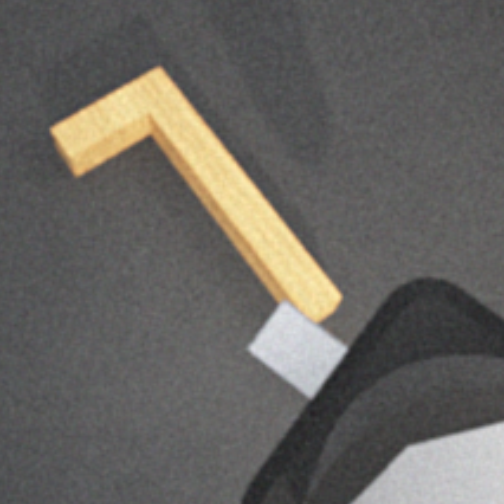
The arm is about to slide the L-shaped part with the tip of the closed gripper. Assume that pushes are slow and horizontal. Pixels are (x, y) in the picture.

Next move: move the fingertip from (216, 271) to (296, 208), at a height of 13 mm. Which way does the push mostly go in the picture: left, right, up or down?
right

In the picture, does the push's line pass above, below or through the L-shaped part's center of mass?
Below it

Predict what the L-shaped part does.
It slides, and turns counterclockwise by about 25° (seen from above).
